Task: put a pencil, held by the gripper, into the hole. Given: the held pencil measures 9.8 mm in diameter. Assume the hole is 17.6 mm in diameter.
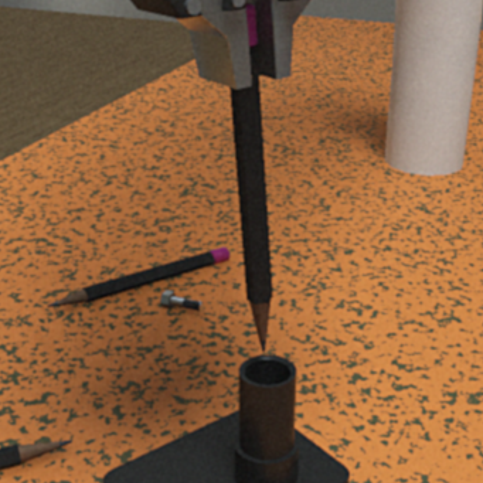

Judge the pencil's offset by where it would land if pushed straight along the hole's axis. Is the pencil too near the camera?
No

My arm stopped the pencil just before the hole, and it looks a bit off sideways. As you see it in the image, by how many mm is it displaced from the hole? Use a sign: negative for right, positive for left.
+2 mm

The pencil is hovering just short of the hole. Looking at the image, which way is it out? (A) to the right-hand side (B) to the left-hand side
B

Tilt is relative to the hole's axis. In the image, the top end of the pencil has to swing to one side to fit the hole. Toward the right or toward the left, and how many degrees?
Toward the right, 4°
